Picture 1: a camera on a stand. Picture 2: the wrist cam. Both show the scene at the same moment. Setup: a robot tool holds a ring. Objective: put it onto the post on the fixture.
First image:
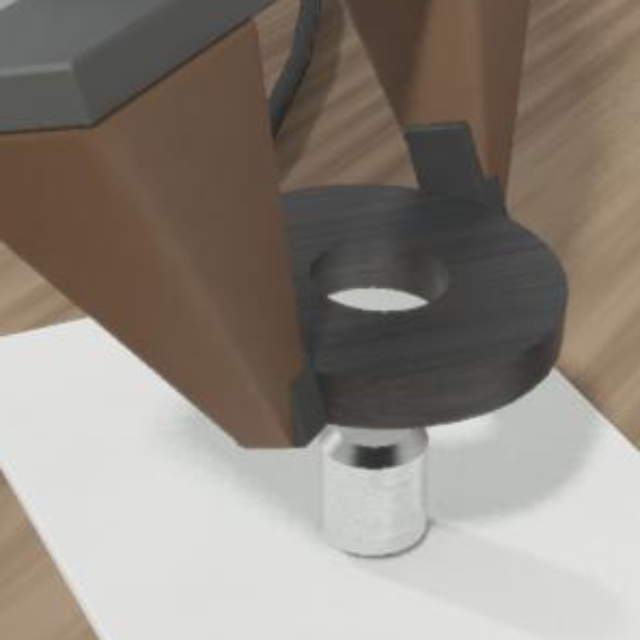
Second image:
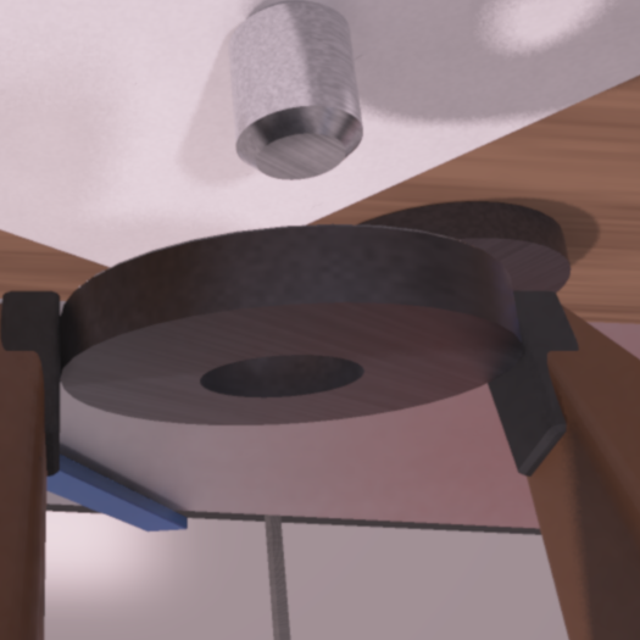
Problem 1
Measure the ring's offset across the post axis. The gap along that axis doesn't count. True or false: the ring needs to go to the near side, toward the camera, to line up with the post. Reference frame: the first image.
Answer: False
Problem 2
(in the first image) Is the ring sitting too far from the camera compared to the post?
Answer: No
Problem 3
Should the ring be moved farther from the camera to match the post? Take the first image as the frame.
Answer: Yes
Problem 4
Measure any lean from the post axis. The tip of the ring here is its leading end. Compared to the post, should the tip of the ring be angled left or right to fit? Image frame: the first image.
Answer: Right.
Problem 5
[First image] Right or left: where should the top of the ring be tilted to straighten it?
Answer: left
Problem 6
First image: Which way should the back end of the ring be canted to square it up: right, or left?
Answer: It should be canted left.
